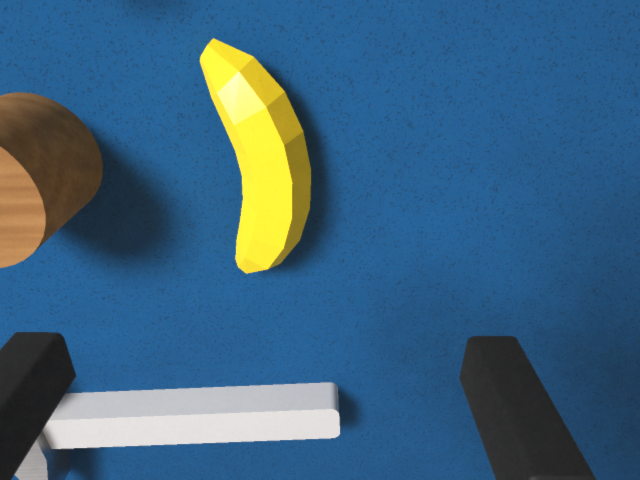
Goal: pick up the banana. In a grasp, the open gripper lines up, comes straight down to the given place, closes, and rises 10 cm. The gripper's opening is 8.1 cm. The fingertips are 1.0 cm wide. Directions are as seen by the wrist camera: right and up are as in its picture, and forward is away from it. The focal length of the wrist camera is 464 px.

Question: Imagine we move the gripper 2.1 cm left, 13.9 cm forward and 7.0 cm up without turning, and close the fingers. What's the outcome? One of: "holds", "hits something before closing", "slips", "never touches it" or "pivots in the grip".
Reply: holds
